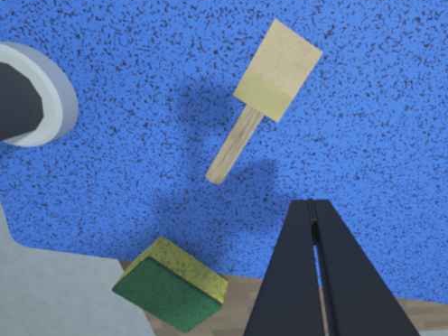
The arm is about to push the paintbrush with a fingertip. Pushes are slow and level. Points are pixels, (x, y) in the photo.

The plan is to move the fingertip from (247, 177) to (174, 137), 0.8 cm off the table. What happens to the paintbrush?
It slides, and turns clockwise by about 35° (seen from above).
